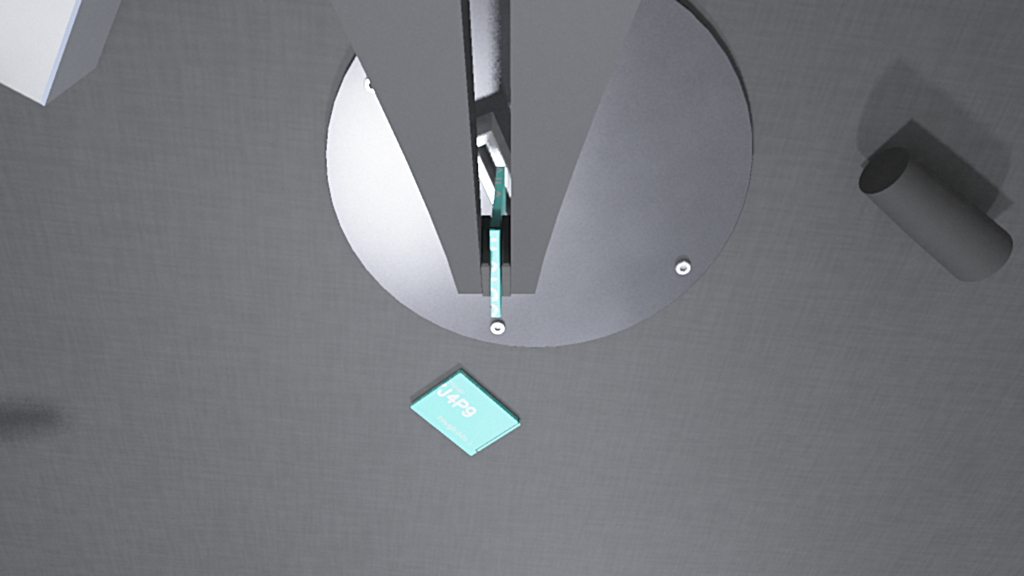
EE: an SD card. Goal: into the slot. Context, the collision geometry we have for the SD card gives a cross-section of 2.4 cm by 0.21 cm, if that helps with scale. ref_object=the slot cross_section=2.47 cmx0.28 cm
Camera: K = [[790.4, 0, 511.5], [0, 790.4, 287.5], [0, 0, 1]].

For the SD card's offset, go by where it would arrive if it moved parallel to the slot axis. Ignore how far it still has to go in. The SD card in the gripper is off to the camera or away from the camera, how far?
Away from the camera, 0.8 mm.
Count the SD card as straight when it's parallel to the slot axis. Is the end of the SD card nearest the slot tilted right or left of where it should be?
right
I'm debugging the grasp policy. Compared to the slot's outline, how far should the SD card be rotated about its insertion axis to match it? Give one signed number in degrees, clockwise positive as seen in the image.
-22°
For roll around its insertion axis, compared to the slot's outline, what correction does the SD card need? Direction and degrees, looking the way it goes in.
Counterclockwise 22°
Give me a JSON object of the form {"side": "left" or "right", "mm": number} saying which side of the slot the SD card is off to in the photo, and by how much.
{"side": "right", "mm": 0.9}
